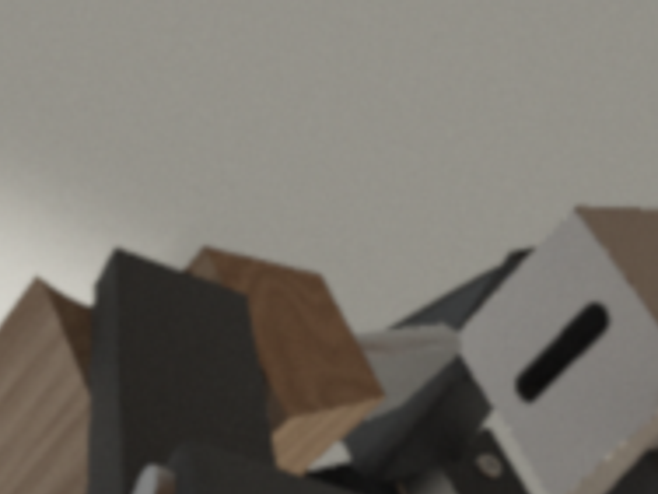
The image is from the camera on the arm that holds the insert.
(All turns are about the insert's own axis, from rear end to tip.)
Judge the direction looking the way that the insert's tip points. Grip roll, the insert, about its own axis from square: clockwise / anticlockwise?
clockwise
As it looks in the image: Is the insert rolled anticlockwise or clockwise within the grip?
clockwise
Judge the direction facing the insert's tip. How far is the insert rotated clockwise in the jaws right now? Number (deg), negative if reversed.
-12.9
